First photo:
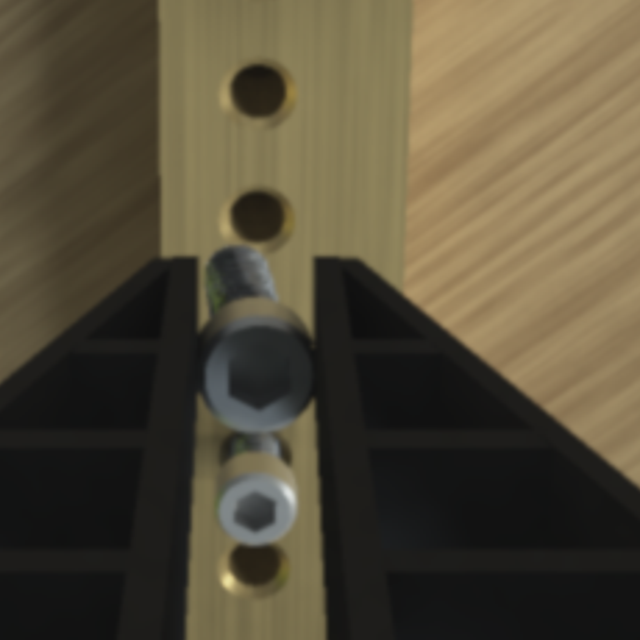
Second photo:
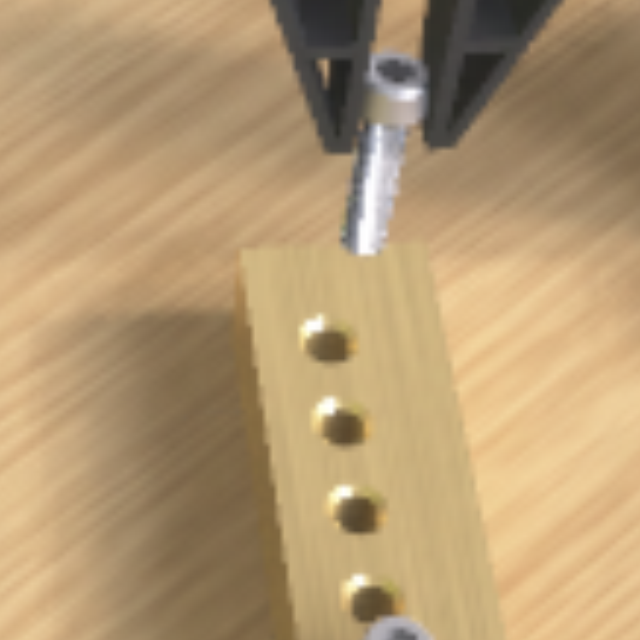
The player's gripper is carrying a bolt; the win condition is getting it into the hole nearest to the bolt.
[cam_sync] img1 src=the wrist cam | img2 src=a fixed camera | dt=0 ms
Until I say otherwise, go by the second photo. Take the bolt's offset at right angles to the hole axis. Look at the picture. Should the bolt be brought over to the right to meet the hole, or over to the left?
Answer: right

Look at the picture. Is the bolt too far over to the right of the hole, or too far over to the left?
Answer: left

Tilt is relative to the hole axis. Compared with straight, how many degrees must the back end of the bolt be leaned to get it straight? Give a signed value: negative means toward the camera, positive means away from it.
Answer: -9.0°

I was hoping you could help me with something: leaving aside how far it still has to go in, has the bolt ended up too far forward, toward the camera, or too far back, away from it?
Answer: forward

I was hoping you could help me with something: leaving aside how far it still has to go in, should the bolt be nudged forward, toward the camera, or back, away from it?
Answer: back

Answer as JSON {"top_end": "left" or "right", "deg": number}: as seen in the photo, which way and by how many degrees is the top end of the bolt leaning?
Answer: {"top_end": "right", "deg": 1.9}

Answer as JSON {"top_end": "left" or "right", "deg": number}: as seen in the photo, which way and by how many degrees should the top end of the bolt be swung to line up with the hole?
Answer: {"top_end": "left", "deg": 1.9}

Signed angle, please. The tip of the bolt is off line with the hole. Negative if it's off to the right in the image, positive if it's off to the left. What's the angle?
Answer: 1.9°
